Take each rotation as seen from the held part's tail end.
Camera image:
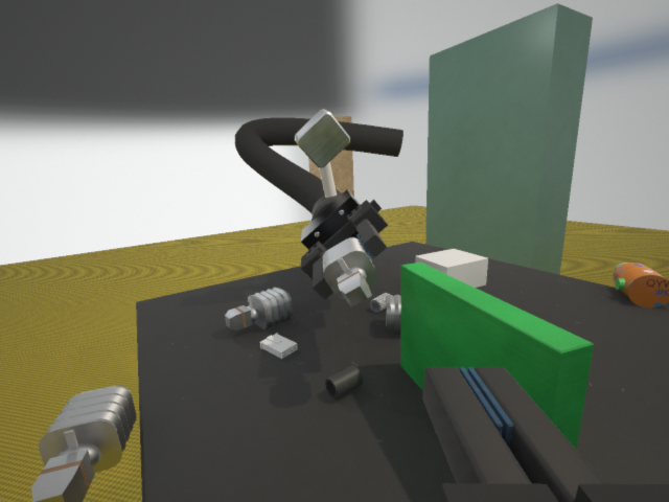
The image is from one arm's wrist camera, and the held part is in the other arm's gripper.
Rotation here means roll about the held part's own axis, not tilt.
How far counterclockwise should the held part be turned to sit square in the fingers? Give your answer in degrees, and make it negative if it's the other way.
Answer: -11
